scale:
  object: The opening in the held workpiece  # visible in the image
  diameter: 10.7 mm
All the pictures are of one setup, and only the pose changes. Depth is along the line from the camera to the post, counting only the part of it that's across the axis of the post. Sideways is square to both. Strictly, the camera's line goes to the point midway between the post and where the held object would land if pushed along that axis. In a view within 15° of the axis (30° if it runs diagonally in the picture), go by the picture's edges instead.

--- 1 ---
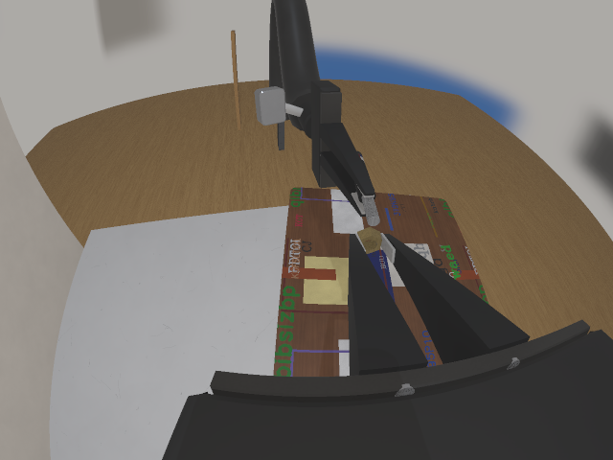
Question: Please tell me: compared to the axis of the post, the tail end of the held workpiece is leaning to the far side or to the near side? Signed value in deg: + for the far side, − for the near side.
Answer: 2
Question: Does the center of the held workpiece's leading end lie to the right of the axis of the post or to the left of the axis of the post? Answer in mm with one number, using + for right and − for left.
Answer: -6.7
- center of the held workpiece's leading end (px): (367, 236)
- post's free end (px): (373, 221)
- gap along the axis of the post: 16.7 mm

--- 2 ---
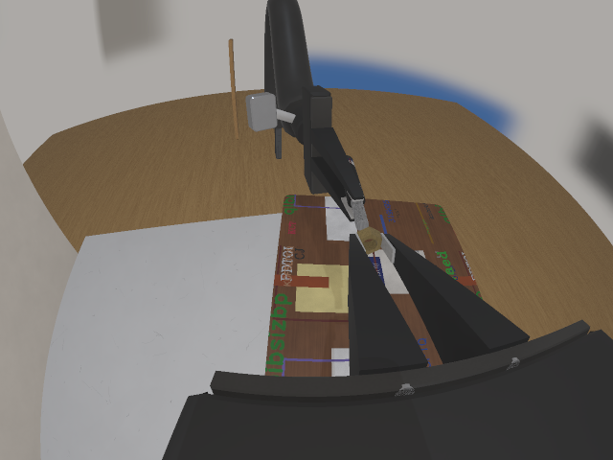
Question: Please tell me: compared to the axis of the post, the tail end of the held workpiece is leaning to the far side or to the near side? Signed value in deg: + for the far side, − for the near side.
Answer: -1
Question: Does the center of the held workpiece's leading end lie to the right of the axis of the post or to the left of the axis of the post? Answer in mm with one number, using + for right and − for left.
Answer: 1.8
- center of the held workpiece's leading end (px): (367, 236)
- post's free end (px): (362, 226)
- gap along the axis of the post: 11.1 mm

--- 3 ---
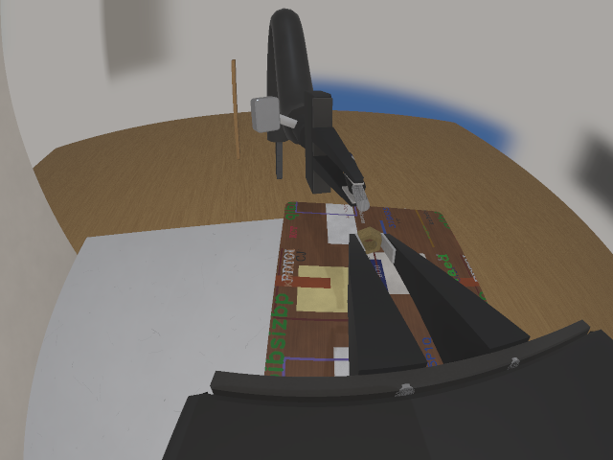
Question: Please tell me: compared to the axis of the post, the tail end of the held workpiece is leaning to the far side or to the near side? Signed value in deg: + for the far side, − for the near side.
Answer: 4
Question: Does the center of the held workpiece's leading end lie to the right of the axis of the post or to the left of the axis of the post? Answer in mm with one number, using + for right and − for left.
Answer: -3.3
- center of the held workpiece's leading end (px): (368, 236)
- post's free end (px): (363, 206)
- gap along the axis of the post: 22.9 mm

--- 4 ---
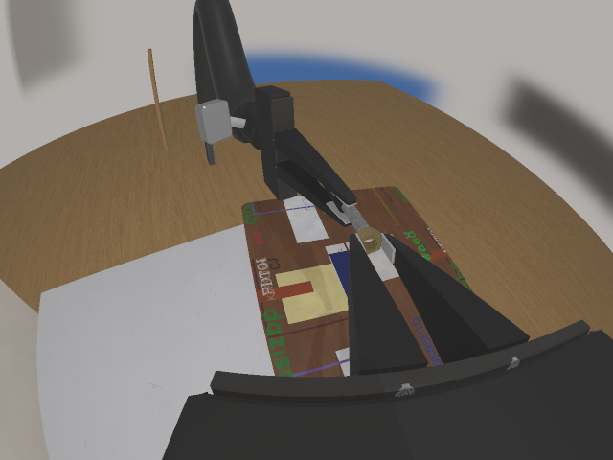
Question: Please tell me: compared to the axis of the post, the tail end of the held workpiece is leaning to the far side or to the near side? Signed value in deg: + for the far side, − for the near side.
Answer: -11
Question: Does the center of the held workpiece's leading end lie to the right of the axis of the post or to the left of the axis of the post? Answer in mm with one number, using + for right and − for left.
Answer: 0.0
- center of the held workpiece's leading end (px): (367, 236)
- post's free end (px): (364, 231)
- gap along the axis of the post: 5.8 mm

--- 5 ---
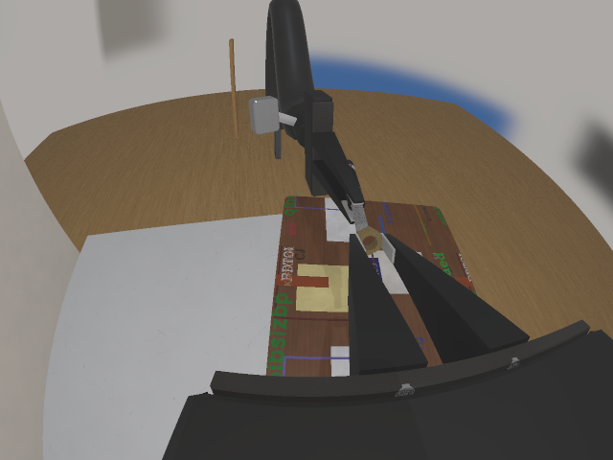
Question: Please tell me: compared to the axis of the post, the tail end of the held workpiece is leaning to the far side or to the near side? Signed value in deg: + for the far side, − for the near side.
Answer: -17
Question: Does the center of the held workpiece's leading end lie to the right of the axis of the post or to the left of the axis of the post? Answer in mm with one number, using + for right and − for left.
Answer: 2.1
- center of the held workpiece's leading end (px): (367, 237)
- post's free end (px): (362, 228)
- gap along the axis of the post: 17.0 mm

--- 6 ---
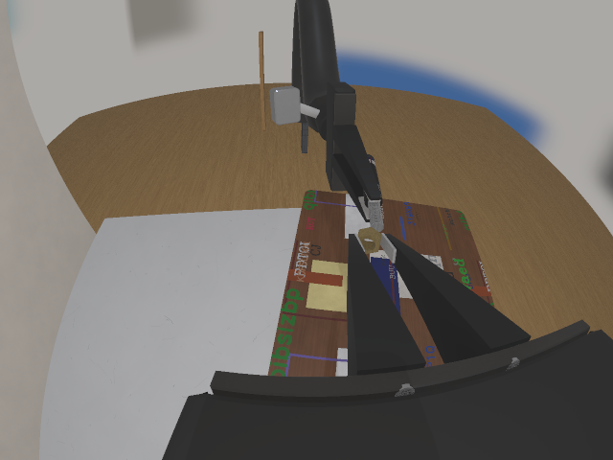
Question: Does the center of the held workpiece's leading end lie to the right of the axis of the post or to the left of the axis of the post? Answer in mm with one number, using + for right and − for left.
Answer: -5.9
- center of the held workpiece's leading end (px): (369, 236)
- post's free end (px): (377, 227)
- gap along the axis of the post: 6.8 mm

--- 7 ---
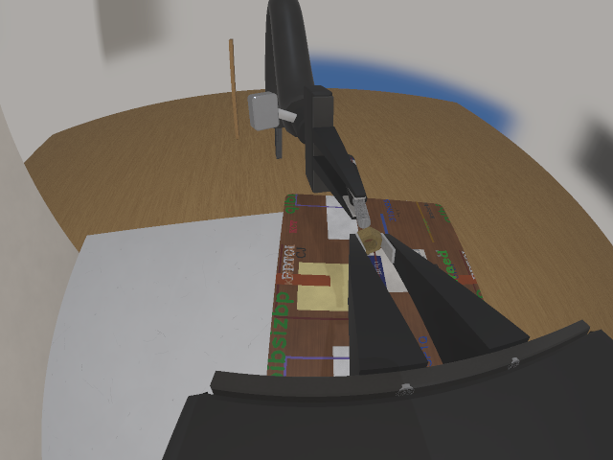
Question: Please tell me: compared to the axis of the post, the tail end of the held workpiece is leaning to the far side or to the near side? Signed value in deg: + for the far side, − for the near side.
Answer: 0
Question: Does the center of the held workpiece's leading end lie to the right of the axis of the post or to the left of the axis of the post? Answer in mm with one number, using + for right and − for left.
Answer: 0.0
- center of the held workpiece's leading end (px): (367, 236)
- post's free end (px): (364, 223)
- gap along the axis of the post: 13.8 mm

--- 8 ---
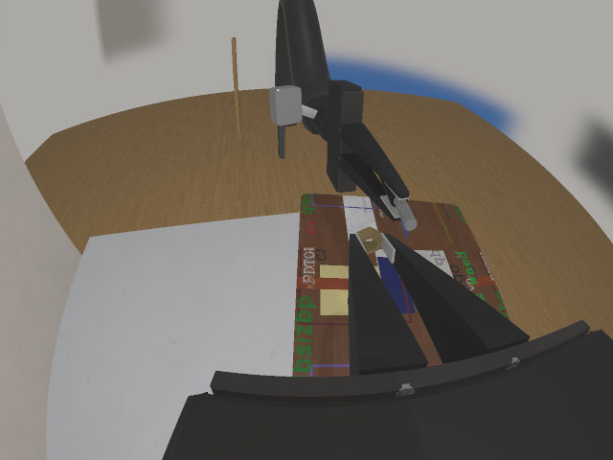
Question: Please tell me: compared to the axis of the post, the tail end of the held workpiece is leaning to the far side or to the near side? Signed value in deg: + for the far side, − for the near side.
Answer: 0
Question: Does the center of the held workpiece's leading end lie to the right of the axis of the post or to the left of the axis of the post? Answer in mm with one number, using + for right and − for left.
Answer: -31.3
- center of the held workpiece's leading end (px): (367, 236)
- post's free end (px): (411, 225)
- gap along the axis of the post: 0.1 mm
